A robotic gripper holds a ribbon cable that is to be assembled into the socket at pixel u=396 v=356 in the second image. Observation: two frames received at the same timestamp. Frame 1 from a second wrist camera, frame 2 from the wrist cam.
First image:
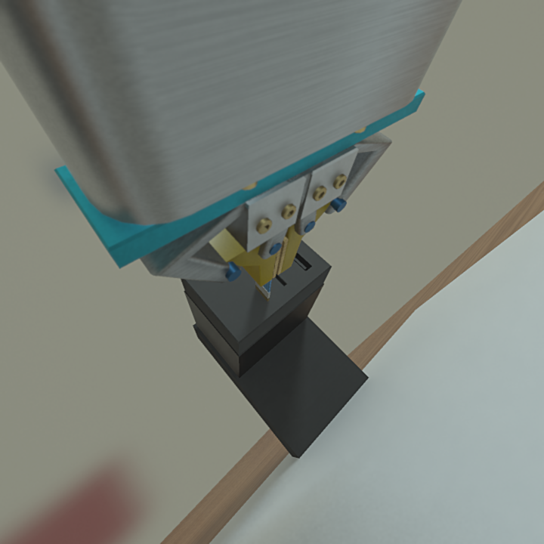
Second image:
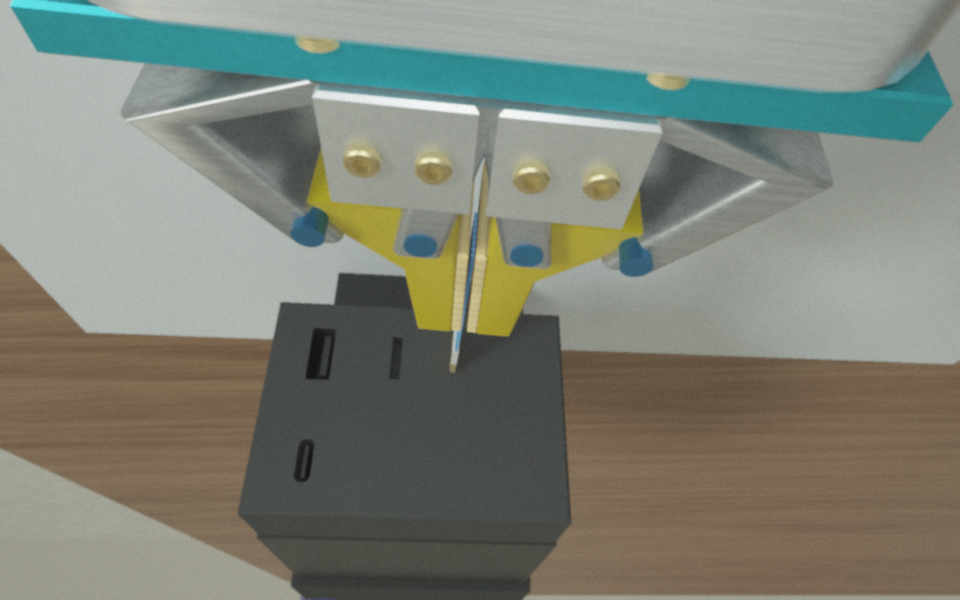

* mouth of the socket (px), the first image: x=278, y=278
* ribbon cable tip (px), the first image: x=262, y=294
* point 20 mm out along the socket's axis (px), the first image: x=283, y=256
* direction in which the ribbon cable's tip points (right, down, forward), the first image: [-0.05, 0.49, 0.87]
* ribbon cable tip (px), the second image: x=454, y=353
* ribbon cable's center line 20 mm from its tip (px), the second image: x=462, y=306
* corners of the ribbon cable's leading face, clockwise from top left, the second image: x=453, y=334, x=458, y=334, x=454, y=372, x=449, y=371
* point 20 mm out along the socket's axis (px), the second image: x=393, y=310
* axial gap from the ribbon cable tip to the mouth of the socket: 0 mm
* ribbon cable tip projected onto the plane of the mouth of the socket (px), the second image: x=453, y=353
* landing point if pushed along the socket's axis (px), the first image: x=262, y=294

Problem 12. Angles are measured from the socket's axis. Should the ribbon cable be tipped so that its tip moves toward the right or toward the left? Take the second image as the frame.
Its tip should move toward the right.

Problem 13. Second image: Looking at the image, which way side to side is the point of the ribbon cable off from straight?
Left

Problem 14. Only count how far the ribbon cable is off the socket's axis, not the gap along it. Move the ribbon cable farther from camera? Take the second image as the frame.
No

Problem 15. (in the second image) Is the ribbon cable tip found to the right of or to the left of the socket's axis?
right

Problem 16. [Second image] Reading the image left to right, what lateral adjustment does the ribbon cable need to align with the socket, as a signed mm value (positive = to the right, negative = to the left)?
-13 mm

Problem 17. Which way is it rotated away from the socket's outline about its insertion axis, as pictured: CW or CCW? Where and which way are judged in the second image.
CW

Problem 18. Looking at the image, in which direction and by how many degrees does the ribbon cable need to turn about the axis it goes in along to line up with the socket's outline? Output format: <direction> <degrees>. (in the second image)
counterclockwise 3
